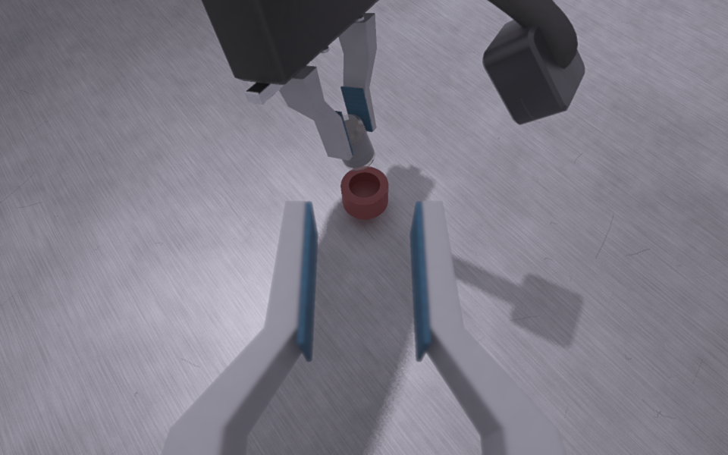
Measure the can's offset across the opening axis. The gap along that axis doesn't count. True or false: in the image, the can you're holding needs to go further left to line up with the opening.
False
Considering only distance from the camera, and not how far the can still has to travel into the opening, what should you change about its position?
Move it farther from the camera
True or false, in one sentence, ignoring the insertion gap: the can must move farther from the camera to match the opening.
True, it must move farther from the camera.
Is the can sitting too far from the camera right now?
No
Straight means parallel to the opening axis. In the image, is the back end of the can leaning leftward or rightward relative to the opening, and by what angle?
Leftward, 14°
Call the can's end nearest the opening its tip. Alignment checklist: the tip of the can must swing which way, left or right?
left
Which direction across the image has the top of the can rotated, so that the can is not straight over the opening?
Left
